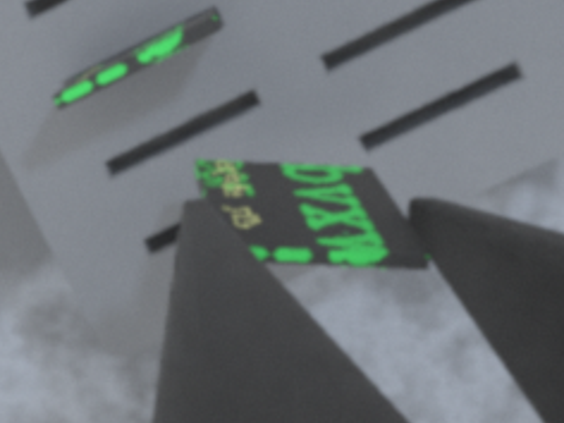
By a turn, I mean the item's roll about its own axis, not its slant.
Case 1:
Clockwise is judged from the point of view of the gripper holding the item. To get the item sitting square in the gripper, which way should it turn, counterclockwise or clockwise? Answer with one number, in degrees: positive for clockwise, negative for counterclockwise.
-2.7
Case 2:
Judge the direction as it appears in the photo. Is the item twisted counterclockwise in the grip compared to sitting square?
No
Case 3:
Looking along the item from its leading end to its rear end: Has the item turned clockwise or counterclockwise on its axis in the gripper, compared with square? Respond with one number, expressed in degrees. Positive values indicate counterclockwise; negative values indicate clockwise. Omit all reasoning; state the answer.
2.7
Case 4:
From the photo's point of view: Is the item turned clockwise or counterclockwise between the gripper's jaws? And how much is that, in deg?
Clockwise, 2.7 degrees
